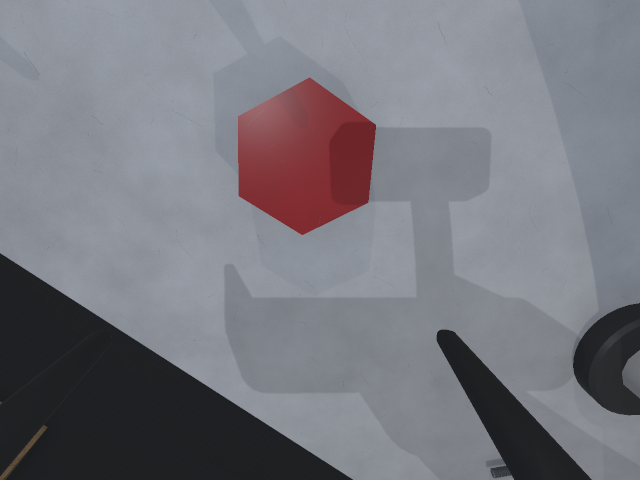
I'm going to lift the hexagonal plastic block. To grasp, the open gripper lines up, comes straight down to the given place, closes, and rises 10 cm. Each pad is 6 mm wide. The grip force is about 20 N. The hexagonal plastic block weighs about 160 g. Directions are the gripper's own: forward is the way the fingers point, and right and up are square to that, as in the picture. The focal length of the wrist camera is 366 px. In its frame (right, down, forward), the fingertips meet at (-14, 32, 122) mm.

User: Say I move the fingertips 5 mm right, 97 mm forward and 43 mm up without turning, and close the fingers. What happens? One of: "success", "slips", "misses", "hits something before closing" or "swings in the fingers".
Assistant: misses

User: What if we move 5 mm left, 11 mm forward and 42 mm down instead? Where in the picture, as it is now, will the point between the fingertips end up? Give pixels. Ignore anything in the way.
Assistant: (268, 412)

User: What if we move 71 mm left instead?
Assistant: (60, 337)

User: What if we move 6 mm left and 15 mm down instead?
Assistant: (260, 374)

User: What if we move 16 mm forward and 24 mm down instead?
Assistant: (281, 366)

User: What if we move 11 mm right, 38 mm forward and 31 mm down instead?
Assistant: (309, 349)

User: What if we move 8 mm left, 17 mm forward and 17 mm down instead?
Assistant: (261, 351)

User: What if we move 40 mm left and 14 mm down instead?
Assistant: (161, 372)

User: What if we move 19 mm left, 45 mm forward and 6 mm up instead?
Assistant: (241, 269)
